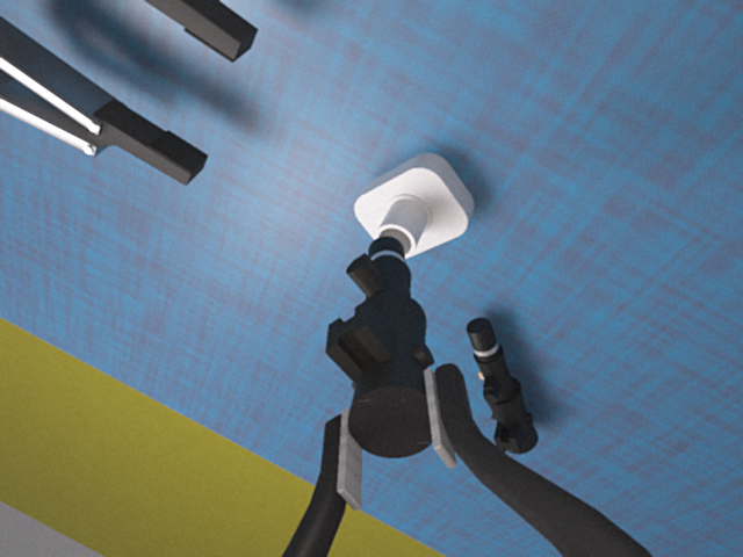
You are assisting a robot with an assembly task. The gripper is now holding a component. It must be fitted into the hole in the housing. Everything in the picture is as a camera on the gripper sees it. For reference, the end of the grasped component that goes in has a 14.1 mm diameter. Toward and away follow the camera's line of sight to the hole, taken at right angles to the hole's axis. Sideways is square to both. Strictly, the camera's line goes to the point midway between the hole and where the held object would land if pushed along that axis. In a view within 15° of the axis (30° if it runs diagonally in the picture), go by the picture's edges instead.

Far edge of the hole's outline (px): [388, 253]
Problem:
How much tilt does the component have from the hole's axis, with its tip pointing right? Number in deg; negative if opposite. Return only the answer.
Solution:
-13
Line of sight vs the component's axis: 26°
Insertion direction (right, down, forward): [0.33, -0.62, 0.71]
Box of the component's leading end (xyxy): [368, 236, 403, 267]
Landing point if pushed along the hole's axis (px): [414, 197]
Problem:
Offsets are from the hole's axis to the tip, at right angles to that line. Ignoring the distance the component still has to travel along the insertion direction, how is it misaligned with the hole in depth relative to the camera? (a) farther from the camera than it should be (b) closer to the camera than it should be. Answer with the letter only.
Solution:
b
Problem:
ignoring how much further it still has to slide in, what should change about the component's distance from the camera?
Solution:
make it farther
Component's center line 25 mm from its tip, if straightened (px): [364, 293]
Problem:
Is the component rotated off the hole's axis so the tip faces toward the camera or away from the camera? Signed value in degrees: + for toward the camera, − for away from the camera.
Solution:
-19
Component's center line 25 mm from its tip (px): [387, 282]
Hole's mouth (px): [394, 242]
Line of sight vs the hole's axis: 41°
